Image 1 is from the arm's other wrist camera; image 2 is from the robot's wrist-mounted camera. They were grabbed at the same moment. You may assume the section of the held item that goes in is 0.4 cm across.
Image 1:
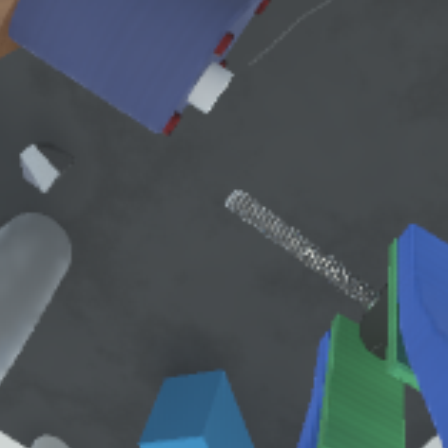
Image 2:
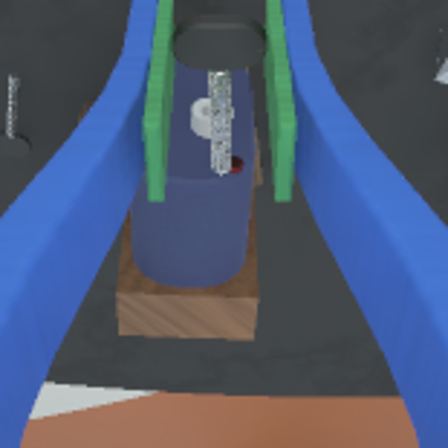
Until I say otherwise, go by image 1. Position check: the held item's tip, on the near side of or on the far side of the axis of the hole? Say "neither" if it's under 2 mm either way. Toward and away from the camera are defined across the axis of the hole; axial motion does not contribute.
near side
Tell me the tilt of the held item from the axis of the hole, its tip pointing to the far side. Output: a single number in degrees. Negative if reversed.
14
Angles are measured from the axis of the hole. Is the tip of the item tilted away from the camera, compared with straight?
Yes
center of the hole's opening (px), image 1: [220, 93]
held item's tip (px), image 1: [231, 196]
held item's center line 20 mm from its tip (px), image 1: [328, 267]
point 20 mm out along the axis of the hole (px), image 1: [300, 147]
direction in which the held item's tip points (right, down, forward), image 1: [-0.80, -0.59, -0.05]
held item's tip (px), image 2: [221, 166]
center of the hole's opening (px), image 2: [212, 109]
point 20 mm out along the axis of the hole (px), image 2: [215, 37]
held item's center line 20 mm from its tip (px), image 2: [220, 101]
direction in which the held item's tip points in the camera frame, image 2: [0.01, 0.70, 0.72]
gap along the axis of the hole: 12.0 mm
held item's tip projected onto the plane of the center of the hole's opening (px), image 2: [218, 210]
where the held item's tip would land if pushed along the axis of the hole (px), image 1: [171, 158]
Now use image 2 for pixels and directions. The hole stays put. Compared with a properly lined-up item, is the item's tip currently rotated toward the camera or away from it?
The tip is rotated 14° away from the camera.
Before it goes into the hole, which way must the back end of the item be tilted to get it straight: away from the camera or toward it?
The back end must be tilted 14° away from the camera.
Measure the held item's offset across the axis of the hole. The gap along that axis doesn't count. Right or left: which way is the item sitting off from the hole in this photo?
right
